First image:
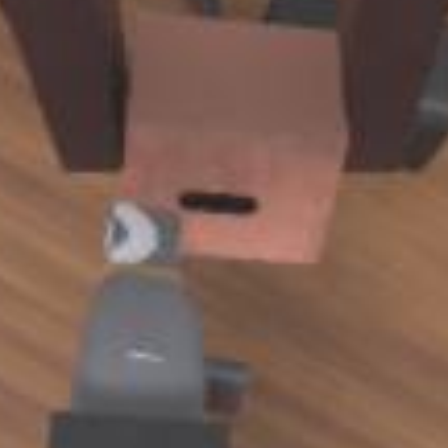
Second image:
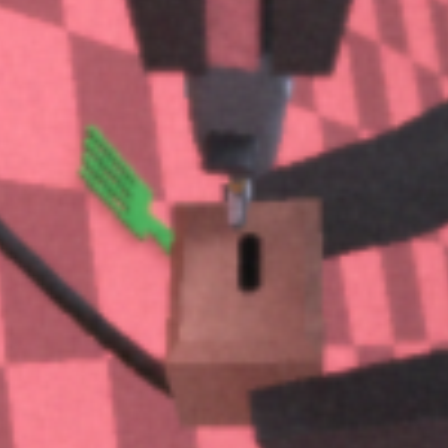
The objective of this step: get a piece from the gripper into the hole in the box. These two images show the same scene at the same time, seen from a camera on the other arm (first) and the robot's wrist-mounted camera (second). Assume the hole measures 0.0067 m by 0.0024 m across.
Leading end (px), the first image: (145, 214)
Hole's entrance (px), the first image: (218, 203)
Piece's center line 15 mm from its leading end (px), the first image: (138, 348)
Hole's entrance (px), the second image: (249, 262)
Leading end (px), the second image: (239, 205)
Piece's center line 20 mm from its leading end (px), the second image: (240, 80)
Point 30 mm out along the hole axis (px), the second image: (225, 70)
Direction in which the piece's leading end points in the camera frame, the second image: [-0.03, 0.59, 0.81]
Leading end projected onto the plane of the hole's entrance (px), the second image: (240, 210)
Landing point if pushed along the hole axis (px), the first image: (145, 205)
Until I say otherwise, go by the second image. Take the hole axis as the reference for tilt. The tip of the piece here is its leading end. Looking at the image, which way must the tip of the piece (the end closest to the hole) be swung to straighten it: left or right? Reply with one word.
right
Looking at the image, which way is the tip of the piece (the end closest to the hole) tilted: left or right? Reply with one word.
left
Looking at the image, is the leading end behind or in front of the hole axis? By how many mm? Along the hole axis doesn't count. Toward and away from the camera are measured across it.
6.0 mm behind
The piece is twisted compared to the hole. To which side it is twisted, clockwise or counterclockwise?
Clockwise
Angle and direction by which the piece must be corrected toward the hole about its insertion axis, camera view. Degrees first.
7° counterclockwise
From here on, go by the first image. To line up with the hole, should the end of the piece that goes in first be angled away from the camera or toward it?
toward
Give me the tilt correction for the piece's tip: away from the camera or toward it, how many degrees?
Toward the camera, 4°
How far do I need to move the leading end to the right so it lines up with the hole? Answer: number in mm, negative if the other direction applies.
5.9
